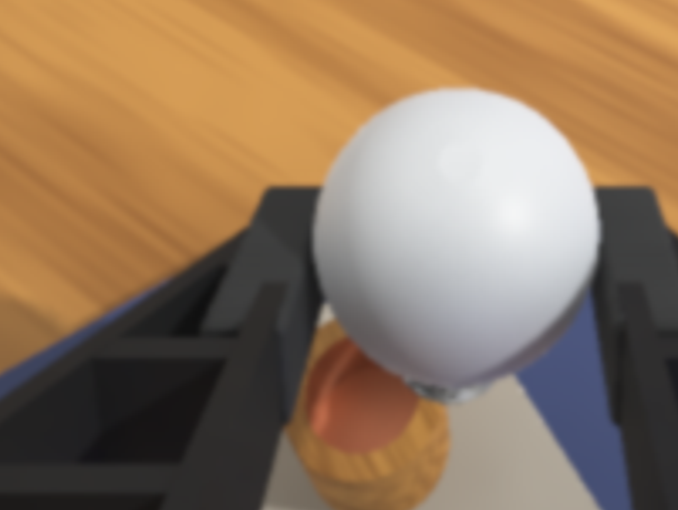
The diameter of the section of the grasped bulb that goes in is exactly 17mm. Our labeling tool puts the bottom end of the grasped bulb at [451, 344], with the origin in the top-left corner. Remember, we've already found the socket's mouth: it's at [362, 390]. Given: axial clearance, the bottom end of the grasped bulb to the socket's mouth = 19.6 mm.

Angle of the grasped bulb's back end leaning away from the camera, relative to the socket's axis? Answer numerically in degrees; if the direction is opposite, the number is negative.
-1
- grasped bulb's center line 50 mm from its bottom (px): [460, 176]
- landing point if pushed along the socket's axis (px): [455, 388]
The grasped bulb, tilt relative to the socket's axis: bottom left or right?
left
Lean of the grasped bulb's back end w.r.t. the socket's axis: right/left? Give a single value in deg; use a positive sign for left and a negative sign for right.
-3
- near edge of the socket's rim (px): [373, 451]
